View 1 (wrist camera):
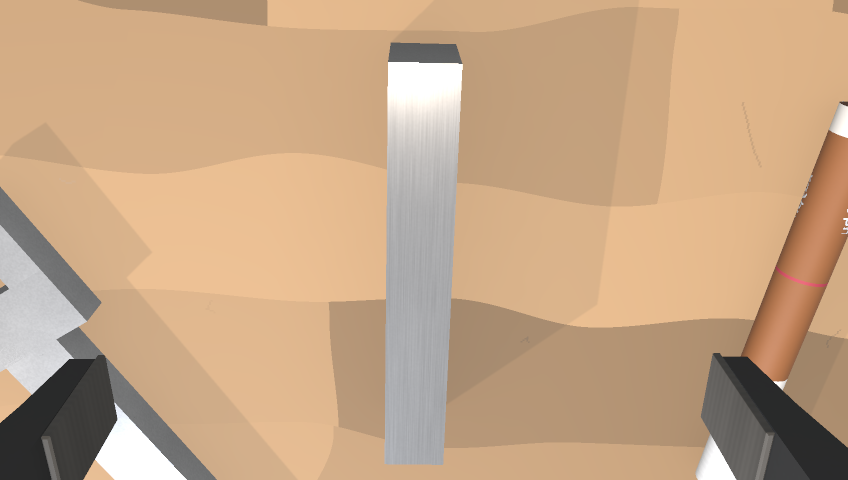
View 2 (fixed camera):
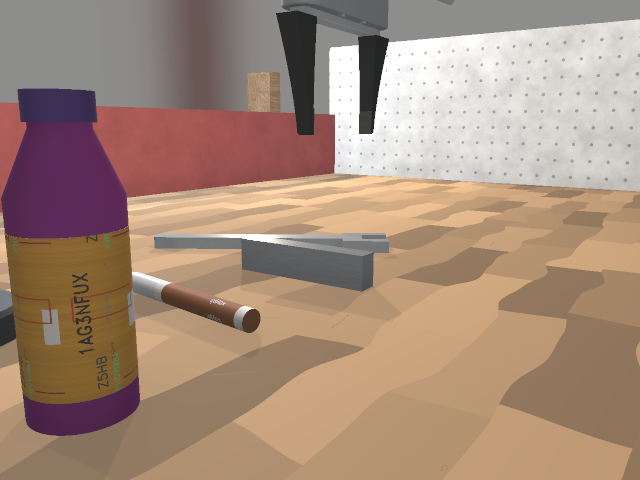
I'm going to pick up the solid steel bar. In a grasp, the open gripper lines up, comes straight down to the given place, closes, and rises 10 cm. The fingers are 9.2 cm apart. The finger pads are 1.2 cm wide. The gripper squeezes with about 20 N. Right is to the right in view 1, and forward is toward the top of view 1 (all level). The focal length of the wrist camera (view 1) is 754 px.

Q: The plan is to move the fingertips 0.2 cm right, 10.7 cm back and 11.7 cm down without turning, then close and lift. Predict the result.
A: The fingers miss it, and close on air.

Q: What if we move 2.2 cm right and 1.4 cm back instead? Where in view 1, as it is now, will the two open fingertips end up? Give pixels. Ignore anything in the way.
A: [263, 455] and [826, 452]

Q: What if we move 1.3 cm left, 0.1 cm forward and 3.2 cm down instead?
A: [105, 286] and [582, 285]

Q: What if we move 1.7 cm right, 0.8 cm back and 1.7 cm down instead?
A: [247, 366] and [759, 365]
